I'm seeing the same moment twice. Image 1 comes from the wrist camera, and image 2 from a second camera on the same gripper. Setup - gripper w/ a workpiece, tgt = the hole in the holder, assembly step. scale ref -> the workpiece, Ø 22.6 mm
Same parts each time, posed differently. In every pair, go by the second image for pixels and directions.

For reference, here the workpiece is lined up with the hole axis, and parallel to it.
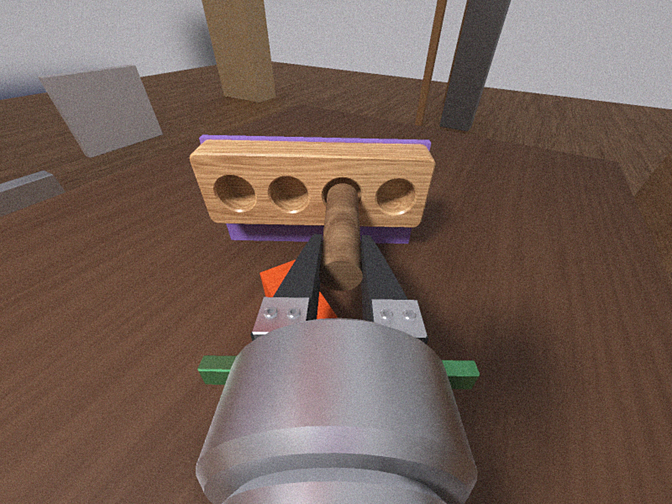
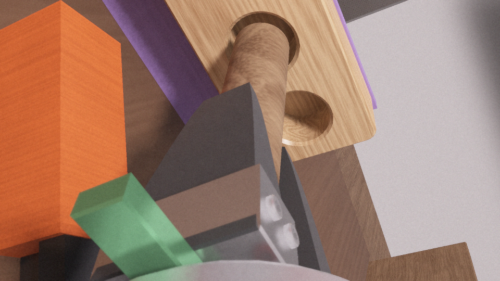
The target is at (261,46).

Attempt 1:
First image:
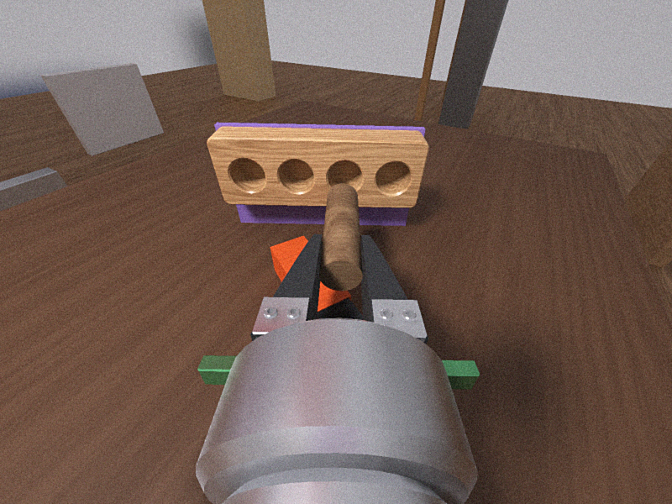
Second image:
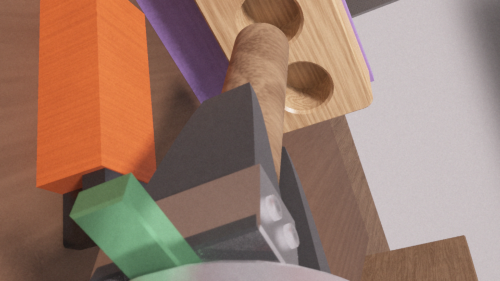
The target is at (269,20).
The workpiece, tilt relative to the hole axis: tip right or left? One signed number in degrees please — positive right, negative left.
0
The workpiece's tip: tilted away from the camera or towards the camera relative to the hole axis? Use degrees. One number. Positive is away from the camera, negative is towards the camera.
0
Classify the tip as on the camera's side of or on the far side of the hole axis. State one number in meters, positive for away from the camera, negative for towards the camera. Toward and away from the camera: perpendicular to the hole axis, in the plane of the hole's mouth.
-0.001
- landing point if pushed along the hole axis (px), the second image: (266,17)
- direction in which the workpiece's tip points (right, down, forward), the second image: [0.10, -0.62, 0.78]

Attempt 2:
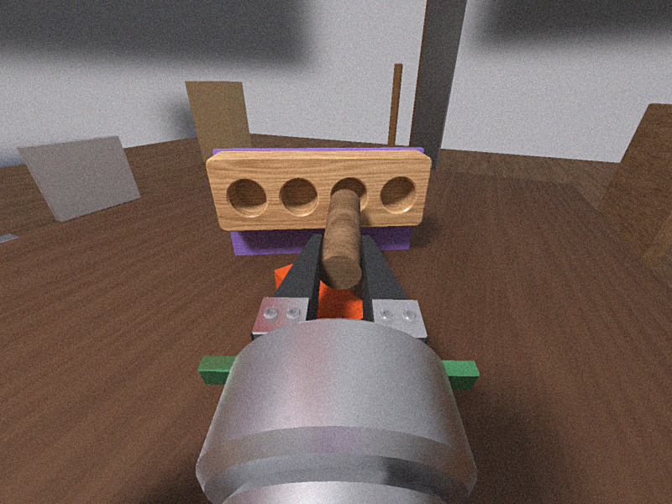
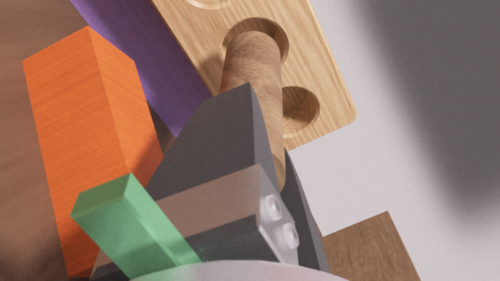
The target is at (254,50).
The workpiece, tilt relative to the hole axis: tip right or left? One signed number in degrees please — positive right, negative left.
8
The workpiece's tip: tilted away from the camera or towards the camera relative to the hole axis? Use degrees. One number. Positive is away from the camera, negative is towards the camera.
6
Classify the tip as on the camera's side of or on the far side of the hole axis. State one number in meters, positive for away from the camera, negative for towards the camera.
-0.005
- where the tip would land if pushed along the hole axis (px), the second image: (248,41)
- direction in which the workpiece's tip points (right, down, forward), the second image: [0.03, -0.57, 0.82]

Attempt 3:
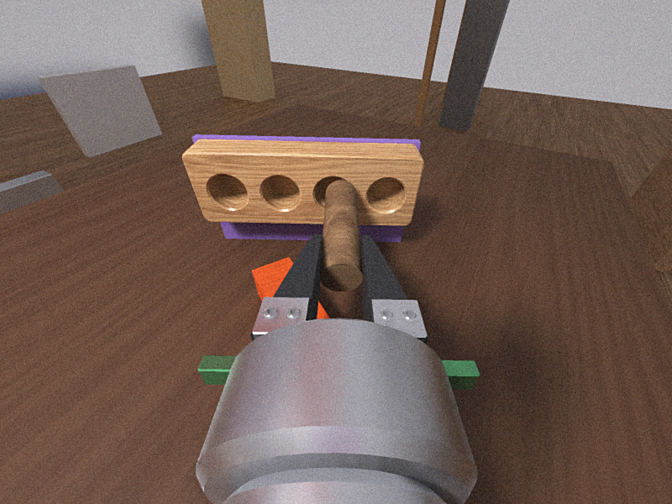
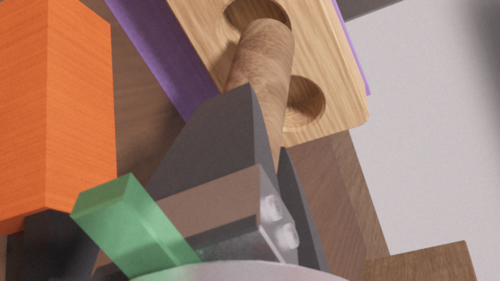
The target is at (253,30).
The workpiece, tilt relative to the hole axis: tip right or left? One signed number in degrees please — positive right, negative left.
2
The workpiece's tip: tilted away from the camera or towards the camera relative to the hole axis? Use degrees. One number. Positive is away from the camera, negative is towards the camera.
-3
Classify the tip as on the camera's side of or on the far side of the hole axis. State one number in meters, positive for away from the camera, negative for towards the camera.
0.003
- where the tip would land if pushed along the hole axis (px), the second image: (267,38)
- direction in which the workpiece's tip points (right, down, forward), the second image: [0.14, -0.64, 0.75]

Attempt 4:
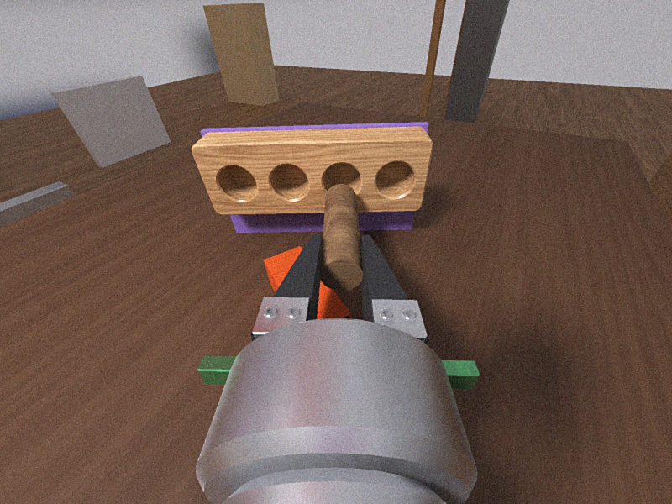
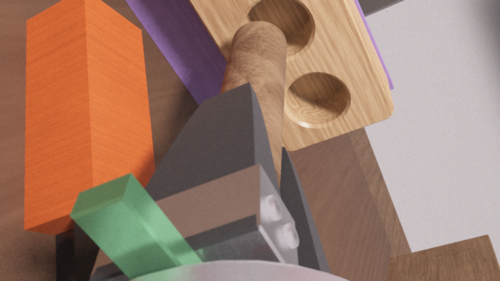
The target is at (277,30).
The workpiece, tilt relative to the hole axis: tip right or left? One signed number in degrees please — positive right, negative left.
-1
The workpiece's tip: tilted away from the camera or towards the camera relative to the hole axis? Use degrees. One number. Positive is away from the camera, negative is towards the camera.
-1
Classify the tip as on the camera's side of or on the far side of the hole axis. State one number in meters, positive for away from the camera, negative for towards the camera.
0.003
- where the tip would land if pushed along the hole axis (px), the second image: (261,35)
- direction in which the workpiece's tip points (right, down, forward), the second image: [0.08, -0.63, 0.77]

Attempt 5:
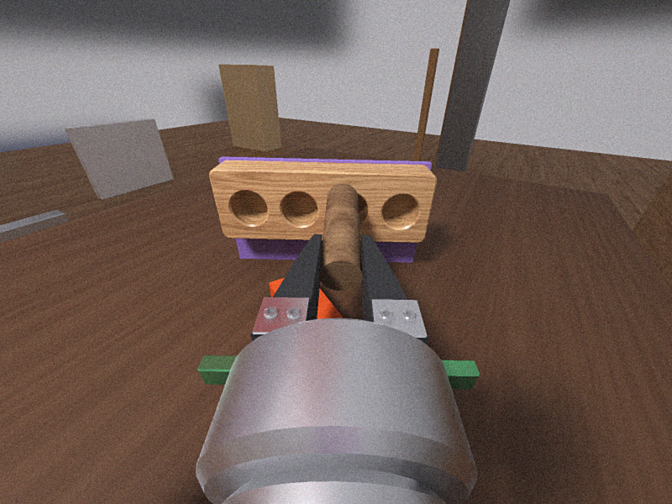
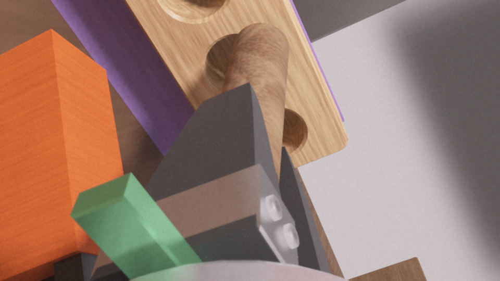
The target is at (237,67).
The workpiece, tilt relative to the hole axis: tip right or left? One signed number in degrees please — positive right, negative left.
8
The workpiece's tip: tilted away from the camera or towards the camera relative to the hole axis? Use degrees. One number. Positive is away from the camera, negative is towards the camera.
-3
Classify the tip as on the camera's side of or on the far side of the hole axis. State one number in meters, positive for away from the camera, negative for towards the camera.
-0.011
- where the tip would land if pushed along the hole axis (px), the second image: (260,42)
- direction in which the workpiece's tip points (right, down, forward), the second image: [0.10, -0.62, 0.78]
